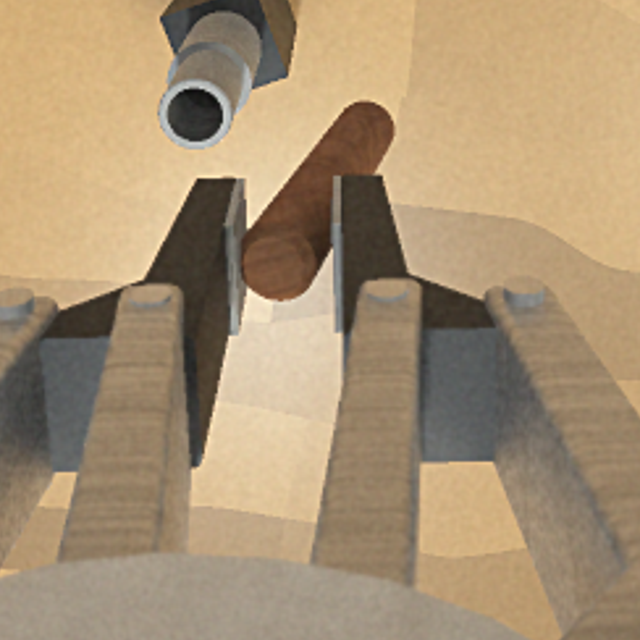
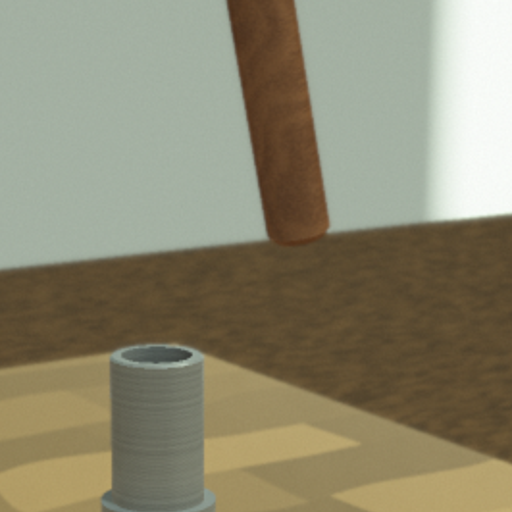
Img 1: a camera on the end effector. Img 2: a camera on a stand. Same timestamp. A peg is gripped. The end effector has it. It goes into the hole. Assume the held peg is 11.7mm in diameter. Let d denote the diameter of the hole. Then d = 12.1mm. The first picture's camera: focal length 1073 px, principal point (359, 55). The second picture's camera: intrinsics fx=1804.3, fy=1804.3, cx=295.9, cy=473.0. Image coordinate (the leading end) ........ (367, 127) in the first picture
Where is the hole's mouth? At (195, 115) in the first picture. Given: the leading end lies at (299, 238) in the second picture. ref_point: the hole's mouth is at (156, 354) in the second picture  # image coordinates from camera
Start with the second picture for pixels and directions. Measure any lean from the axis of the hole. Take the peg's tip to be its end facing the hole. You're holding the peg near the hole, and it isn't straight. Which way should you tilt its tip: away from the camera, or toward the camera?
toward
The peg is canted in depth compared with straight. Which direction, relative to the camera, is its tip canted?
Away from the camera
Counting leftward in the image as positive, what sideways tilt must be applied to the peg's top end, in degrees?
-10°
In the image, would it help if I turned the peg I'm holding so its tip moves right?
No
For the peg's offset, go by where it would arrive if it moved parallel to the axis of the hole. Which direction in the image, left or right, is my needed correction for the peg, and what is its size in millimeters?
Left, 25.2 mm
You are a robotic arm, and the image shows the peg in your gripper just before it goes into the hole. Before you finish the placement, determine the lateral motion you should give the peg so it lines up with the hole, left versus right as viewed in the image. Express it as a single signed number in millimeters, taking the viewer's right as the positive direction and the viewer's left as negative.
-25.2 mm
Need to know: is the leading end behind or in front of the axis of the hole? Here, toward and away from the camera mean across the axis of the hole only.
Behind
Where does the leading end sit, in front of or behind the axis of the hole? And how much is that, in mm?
26.6 mm behind
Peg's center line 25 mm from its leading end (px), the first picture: (340, 166)
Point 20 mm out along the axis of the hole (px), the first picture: (181, 145)
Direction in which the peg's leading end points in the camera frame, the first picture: [0.20, -0.22, 0.96]
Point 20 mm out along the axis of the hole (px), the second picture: (155, 238)
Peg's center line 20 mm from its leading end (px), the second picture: (282, 131)
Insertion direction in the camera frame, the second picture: [-0.01, 0.96, 0.30]
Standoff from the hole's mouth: 15.5 mm
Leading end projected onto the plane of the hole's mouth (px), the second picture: (298, 321)
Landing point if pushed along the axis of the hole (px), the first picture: (365, 104)
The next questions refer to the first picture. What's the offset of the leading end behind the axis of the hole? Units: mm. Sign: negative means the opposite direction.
-9.1
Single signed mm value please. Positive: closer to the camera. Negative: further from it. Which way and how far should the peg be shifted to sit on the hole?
-9.1
